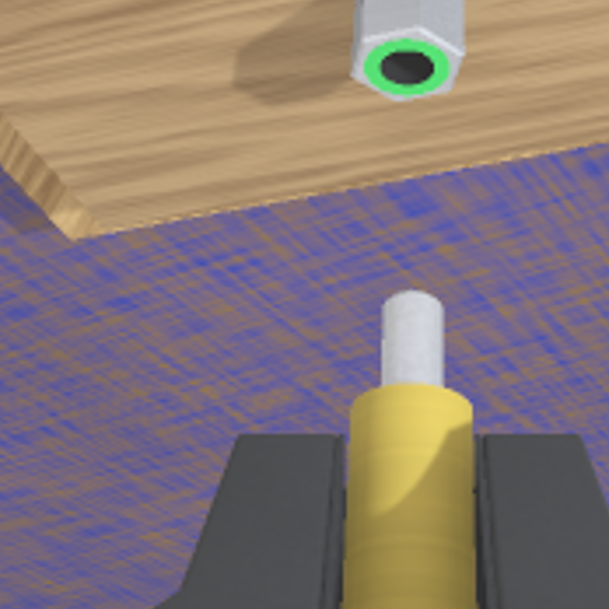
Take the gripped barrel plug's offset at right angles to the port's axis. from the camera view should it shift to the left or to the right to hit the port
to the left
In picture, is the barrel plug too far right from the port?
Yes
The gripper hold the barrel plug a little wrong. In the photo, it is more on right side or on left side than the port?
Right side
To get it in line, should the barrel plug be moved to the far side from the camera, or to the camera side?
To the camera side, 2.6 mm.
